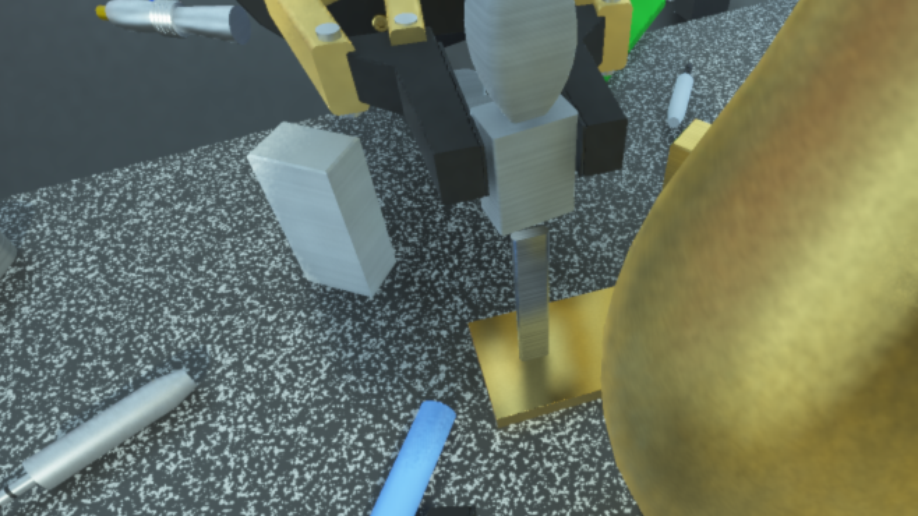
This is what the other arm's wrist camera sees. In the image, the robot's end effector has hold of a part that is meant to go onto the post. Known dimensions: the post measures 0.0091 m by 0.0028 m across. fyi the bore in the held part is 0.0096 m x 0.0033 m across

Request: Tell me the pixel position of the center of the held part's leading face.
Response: x=527, y=209
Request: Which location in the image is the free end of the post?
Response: x=529, y=233
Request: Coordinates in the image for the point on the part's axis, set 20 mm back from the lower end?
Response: x=524, y=122
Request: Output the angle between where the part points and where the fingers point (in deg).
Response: 90
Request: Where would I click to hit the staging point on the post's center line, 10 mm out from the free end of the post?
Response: x=528, y=199
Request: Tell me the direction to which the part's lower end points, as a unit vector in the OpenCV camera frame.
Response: [-0.02, 0.62, 0.79]
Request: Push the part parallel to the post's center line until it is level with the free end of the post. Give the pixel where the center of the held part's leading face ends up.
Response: x=529, y=254
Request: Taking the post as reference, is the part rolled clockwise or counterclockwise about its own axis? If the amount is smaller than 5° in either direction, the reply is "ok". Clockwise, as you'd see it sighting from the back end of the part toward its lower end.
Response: counterclockwise
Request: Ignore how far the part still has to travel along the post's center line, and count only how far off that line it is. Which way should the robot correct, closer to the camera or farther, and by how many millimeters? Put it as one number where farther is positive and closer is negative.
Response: +6.8 mm
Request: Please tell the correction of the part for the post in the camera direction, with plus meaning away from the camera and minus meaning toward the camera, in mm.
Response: +6.8 mm
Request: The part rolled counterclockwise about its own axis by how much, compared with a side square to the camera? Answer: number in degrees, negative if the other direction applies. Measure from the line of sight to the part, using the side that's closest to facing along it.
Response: 25
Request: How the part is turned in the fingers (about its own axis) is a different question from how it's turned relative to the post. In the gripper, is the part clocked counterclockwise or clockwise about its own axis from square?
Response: counterclockwise
